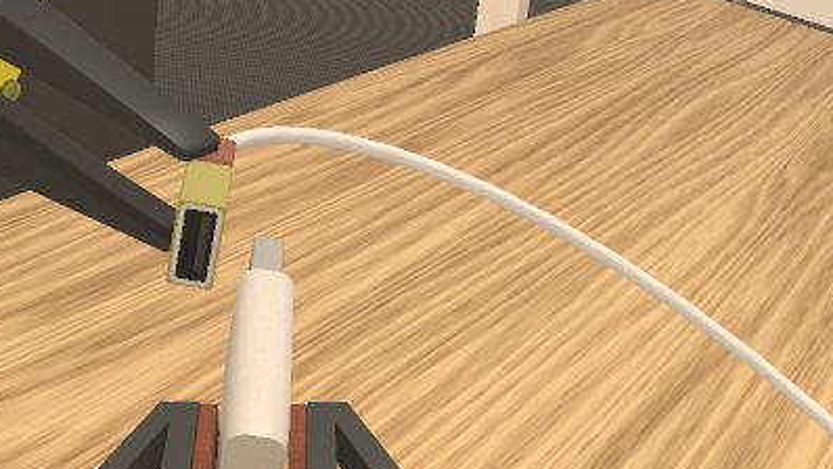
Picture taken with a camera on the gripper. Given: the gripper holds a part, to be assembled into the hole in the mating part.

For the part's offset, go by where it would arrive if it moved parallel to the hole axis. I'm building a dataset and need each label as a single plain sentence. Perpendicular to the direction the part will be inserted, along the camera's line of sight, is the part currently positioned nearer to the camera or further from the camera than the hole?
It is positioned further from the camera.
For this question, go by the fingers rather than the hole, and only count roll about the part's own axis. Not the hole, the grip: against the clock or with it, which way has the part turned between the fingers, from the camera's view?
with
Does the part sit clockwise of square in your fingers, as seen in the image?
Yes
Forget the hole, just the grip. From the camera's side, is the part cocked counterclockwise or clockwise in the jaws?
clockwise
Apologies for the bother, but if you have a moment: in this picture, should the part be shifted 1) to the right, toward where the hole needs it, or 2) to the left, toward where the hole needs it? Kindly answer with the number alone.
2
